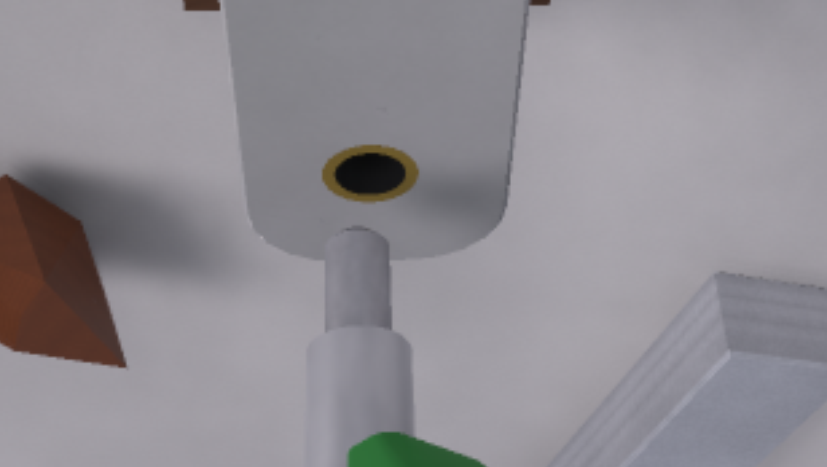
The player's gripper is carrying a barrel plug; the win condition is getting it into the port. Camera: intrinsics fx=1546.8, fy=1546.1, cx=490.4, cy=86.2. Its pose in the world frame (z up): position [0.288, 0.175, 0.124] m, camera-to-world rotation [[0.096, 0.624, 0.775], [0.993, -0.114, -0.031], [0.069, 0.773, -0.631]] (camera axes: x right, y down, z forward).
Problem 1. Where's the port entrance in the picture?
(370, 174)
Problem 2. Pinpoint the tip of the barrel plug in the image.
(356, 239)
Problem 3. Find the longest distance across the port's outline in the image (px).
71 px
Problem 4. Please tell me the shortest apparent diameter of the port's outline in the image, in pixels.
42 px
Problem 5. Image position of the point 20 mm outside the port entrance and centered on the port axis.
(375, 377)
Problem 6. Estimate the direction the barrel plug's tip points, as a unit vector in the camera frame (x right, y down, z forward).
[-0.07, -0.77, 0.63]
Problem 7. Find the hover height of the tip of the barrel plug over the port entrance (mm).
6.1 mm
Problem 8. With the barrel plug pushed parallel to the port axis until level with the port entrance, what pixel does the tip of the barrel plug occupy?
(355, 182)
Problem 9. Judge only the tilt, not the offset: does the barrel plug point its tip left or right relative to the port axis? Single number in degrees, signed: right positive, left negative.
0
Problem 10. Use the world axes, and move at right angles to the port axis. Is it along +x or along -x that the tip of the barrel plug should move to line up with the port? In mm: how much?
-x, 0.9 mm
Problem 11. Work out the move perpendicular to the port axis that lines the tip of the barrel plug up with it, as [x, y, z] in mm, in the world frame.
[-0.9, 1.4, 0.0]
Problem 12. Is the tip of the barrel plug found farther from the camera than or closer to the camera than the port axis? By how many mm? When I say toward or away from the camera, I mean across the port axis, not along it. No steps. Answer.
farther, 1.1 mm
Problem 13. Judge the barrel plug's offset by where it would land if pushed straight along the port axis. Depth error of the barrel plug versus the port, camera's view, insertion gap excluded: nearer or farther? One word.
farther
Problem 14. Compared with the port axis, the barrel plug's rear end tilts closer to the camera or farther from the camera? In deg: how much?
0°
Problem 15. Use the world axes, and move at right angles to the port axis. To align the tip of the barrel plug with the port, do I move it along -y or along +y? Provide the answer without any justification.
+y
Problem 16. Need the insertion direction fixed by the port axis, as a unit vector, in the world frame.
[0.00, 0.00, -1.00]
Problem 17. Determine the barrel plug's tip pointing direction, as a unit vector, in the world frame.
[0.00, 0.00, -1.00]
